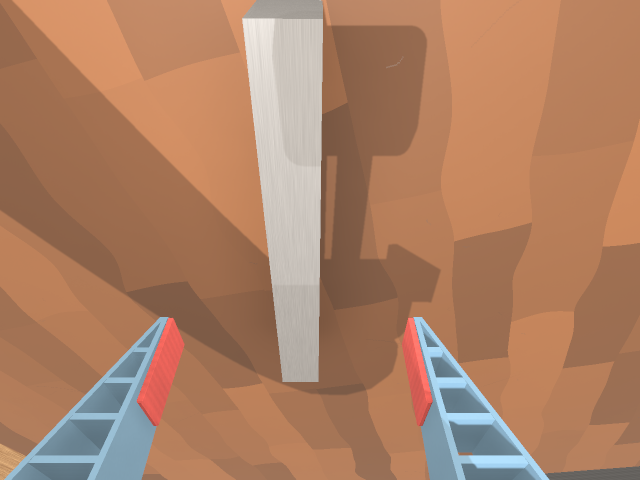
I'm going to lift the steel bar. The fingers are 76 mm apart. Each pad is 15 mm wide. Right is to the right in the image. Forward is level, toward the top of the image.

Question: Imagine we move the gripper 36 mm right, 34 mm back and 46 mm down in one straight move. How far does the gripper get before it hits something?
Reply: About 57 mm

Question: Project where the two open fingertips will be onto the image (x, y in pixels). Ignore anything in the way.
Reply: (295, 294) and (450, 293)

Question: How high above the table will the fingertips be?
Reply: 24 mm

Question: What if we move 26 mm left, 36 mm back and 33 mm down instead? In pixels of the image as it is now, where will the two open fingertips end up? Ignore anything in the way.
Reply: (162, 317) and (324, 316)

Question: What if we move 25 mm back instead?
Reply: (196, 370) and (394, 370)
